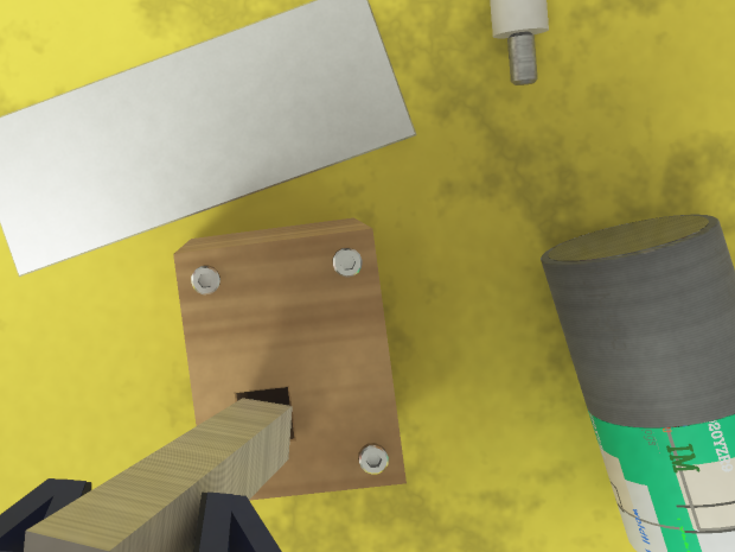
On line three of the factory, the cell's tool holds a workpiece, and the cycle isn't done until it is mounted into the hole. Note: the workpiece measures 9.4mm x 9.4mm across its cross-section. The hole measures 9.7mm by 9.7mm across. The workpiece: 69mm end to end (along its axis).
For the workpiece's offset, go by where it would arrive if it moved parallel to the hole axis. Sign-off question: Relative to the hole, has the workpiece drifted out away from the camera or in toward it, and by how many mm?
Out away from the camera, 0.6 mm

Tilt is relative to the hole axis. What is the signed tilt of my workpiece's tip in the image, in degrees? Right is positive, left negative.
16°

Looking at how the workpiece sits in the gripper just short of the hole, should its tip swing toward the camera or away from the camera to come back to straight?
Its tip should swing 5° toward the camera.

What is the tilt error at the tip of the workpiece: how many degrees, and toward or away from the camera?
5° away from the camera

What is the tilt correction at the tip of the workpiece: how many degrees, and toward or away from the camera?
5° toward the camera

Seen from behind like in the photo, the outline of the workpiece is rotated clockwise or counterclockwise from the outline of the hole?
clockwise

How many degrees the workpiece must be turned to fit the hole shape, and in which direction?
11° counterclockwise
